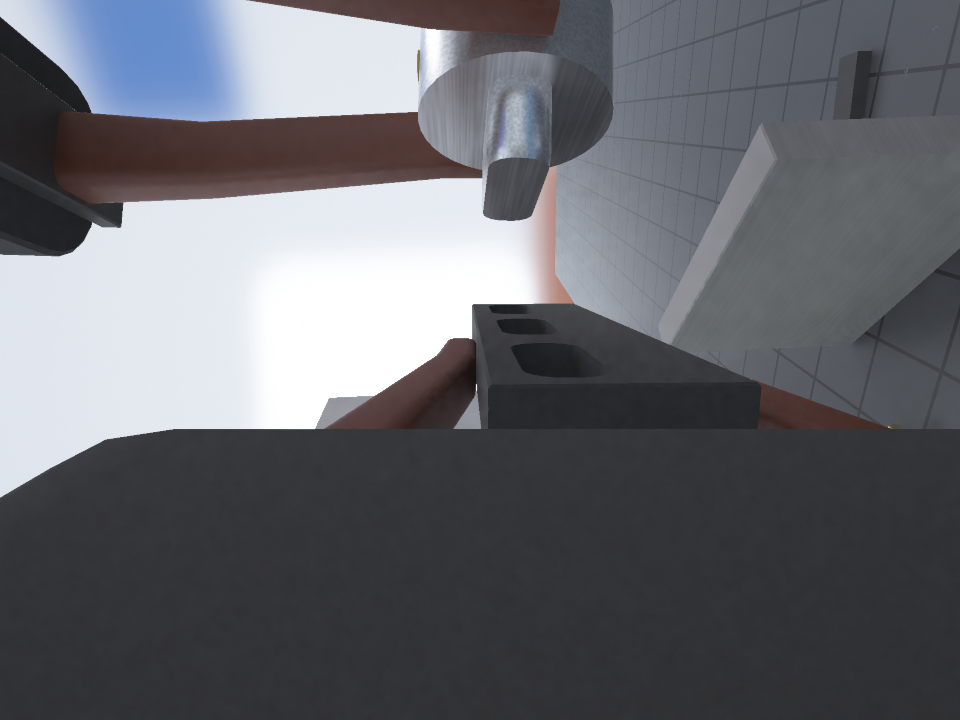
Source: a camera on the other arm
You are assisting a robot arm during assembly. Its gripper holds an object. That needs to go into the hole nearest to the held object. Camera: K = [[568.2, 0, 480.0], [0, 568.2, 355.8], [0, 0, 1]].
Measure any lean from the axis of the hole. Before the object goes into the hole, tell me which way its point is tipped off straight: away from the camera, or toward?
Toward

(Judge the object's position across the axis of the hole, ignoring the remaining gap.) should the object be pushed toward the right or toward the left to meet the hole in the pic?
toward the right

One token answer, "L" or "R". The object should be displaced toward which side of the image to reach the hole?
R
